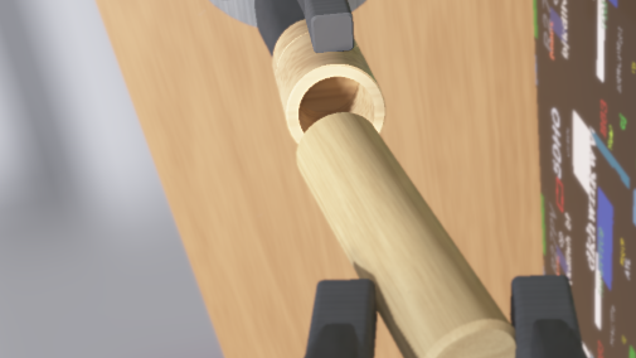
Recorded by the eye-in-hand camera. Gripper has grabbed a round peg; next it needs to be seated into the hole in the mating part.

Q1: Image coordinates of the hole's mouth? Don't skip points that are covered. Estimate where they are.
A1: [336, 113]
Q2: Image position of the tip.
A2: [336, 148]
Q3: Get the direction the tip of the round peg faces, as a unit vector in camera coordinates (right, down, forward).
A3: [-0.41, -0.65, 0.65]
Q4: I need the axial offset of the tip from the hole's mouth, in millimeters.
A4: 27.1 mm
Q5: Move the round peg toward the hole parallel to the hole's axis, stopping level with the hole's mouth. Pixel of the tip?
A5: [319, 98]
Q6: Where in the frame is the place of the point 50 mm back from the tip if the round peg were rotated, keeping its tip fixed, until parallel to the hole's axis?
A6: [383, 281]
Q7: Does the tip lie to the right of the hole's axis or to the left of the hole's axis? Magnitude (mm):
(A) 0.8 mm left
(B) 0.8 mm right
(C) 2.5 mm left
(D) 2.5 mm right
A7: C
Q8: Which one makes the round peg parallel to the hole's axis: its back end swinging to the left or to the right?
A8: Left
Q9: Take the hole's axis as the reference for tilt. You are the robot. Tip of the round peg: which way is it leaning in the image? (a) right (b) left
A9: b
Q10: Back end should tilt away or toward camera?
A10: toward
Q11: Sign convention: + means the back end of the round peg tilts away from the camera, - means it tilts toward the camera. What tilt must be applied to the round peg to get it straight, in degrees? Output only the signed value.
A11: -11
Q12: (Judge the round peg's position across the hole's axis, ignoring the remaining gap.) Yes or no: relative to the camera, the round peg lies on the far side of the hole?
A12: No
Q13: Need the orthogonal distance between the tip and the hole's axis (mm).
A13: 5.5 mm
